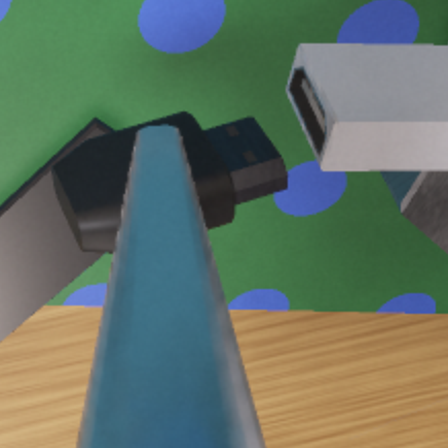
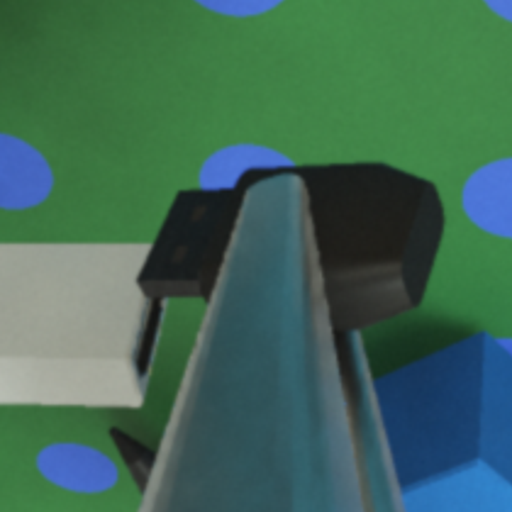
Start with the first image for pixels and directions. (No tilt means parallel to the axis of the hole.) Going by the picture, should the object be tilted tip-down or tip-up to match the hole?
tip-down
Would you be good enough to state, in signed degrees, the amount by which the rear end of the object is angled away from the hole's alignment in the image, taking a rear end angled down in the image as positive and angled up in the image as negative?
+16°
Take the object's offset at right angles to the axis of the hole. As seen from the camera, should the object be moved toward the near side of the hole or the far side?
near
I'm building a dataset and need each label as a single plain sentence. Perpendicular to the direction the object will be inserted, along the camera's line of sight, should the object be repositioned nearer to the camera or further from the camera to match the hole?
It should be repositioned nearer to the camera.
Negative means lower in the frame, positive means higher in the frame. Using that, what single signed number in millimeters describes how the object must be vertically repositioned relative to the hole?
+6 mm
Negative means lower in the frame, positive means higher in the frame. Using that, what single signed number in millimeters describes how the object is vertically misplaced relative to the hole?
-6 mm
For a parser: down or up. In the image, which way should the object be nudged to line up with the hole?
up
